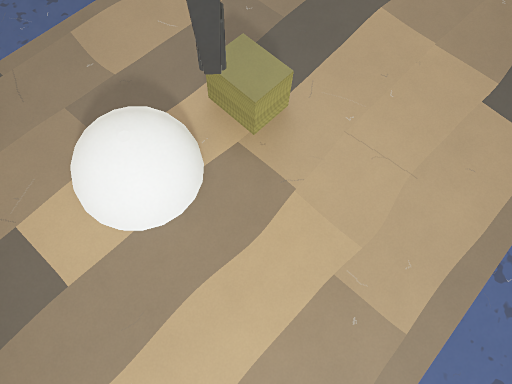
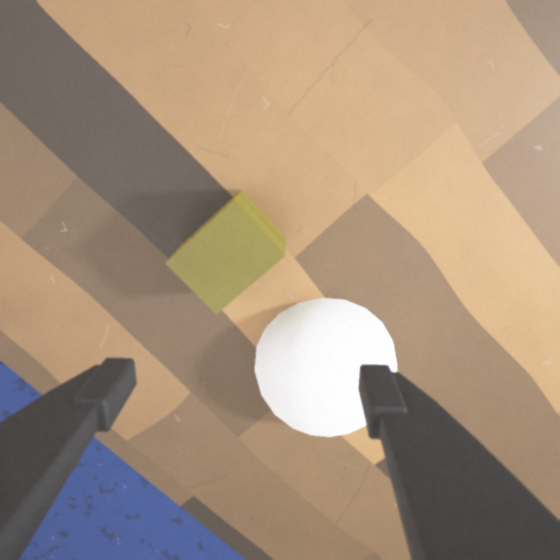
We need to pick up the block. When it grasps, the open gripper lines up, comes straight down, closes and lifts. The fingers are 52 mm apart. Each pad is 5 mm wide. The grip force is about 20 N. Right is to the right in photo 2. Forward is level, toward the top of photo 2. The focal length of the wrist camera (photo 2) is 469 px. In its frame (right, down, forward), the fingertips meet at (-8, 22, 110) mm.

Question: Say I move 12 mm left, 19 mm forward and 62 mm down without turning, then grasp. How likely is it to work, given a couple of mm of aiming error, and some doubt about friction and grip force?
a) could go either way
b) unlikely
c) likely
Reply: a
